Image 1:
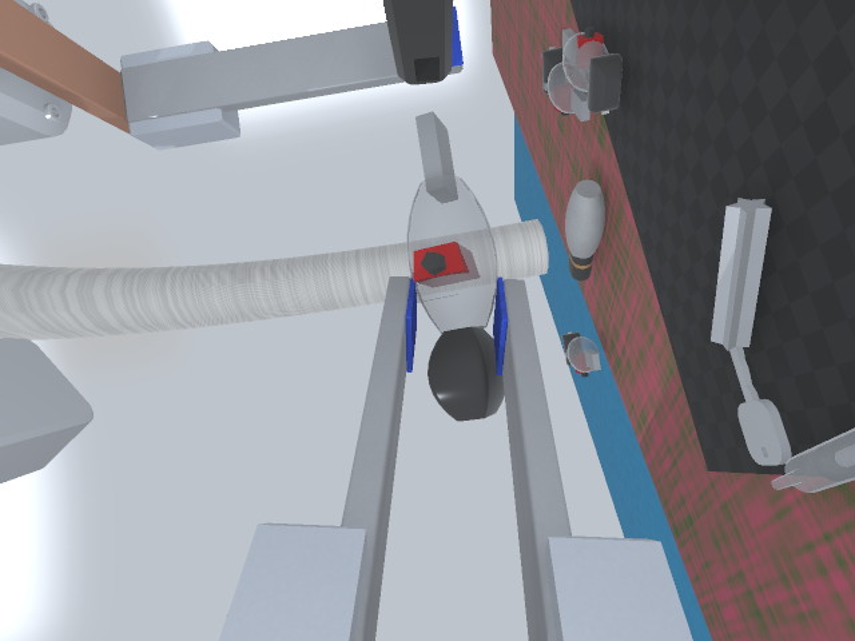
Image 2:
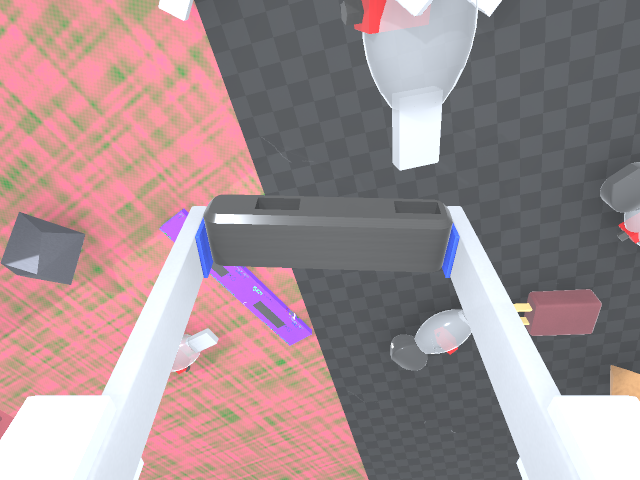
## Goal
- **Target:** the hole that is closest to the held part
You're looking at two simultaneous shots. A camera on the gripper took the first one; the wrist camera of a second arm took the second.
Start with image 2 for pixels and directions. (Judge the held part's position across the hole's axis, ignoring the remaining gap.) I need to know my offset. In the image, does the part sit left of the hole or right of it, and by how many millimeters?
Left of it, 3 mm

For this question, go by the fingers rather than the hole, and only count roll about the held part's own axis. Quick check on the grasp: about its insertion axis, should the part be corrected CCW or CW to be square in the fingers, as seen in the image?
CW

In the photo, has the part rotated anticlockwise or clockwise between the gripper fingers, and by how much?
It has rotated 18° anticlockwise between the fingers.

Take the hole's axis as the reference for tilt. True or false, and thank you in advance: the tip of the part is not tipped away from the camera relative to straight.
True

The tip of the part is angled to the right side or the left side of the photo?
It is angled to the right side.

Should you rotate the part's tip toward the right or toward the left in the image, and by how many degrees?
Toward the left, 7°

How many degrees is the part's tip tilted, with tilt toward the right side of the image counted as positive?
7°

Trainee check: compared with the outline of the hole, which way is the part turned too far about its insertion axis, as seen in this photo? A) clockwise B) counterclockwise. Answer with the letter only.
B
